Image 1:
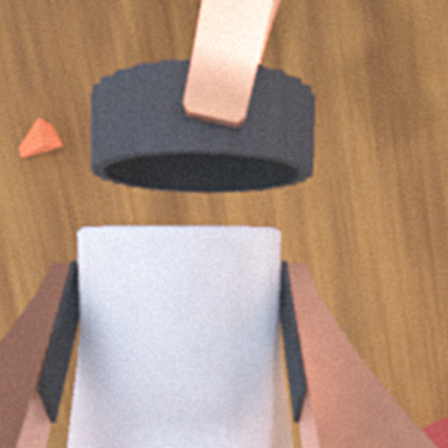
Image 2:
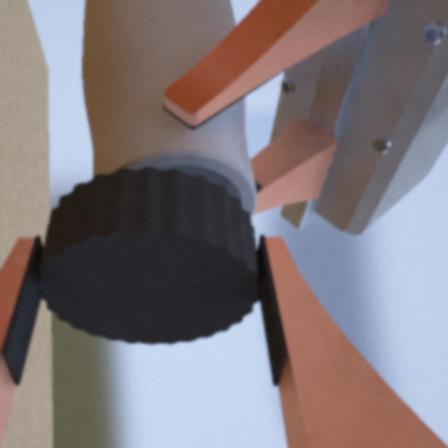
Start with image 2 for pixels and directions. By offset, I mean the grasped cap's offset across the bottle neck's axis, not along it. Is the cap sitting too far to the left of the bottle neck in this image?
Yes
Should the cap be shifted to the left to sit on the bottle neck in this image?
No
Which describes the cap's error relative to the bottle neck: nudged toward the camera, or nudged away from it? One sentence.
It's nudged toward the camera.
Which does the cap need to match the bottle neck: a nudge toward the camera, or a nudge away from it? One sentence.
It needs a nudge away from the camera.
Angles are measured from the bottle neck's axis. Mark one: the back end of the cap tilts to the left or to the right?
left
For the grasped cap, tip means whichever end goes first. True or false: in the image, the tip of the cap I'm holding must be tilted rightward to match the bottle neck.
False
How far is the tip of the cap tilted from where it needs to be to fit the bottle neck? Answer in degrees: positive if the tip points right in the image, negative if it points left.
+4°
